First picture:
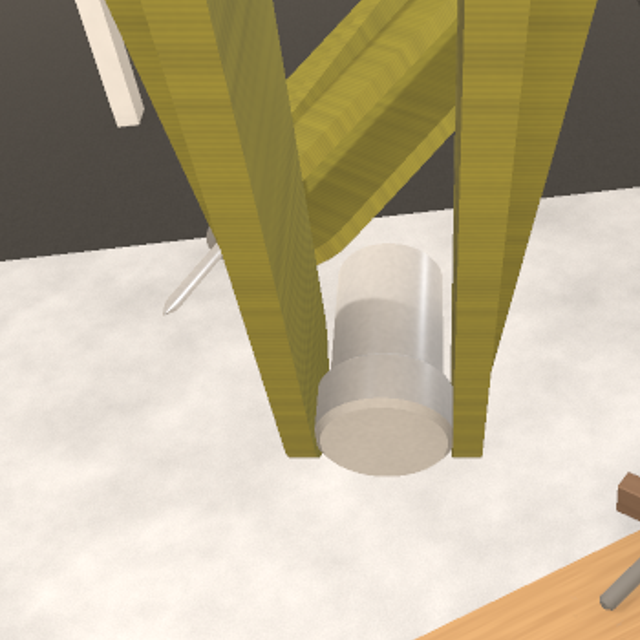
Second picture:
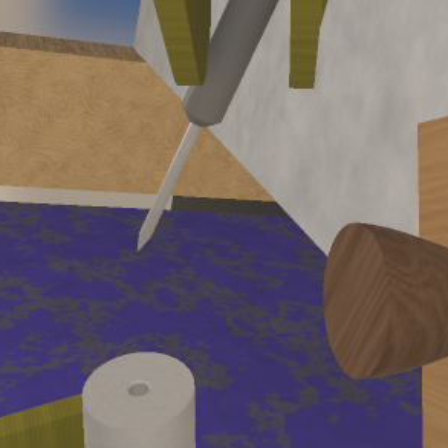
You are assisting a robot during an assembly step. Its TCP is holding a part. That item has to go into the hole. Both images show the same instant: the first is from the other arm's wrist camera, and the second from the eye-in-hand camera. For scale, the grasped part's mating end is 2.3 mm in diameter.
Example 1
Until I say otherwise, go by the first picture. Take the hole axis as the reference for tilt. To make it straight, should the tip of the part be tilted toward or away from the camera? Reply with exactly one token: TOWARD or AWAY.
AWAY

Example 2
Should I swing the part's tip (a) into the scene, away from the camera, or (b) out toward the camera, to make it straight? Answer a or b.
a

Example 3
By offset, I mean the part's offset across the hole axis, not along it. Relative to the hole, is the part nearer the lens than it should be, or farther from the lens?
Farther

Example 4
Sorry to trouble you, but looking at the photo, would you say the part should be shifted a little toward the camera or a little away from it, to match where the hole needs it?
toward
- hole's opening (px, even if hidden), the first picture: (390, 280)
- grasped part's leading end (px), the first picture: (163, 314)
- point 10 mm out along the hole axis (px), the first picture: (392, 232)
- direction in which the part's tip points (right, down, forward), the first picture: [-0.14, 0.51, -0.84]
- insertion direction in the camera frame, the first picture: [0.00, 0.81, -0.59]
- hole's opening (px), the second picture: (139, 388)
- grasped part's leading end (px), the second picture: (138, 250)
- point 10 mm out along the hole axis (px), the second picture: (137, 325)
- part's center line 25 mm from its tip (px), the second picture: (191, 134)
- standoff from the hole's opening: 0 mm
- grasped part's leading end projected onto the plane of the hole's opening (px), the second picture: (138, 251)
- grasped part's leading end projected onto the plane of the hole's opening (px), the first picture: (163, 315)

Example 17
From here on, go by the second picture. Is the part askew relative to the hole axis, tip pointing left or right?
left

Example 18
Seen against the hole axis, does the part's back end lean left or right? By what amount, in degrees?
24° right
